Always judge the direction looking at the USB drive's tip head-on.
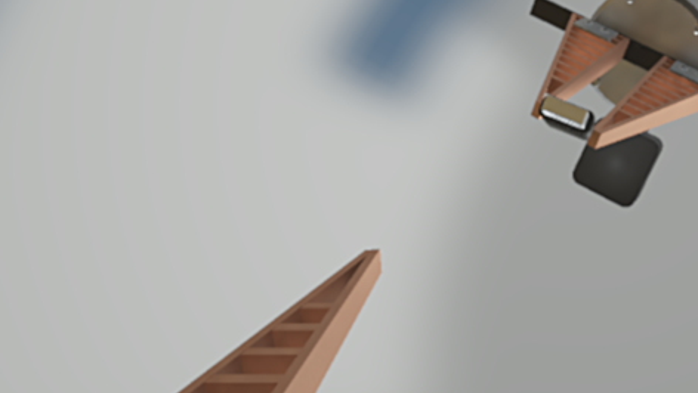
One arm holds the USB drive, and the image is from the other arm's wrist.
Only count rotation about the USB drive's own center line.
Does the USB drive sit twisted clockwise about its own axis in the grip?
no
